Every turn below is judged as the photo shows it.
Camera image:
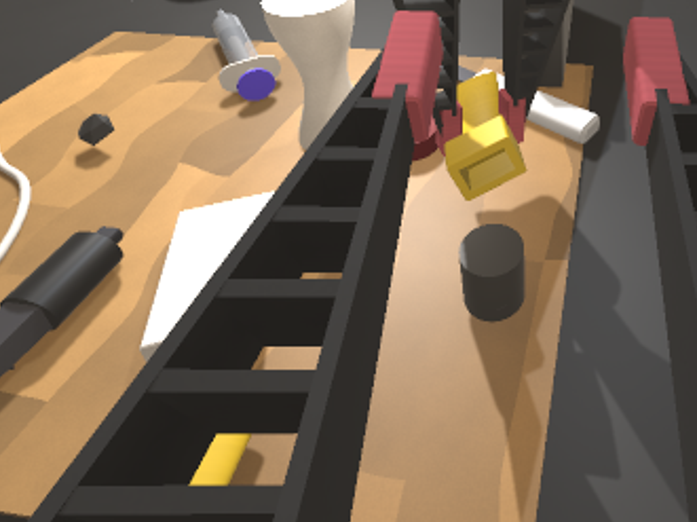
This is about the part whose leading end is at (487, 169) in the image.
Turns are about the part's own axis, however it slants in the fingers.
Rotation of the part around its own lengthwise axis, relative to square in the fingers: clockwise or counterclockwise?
counterclockwise

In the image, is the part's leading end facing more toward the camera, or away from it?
toward
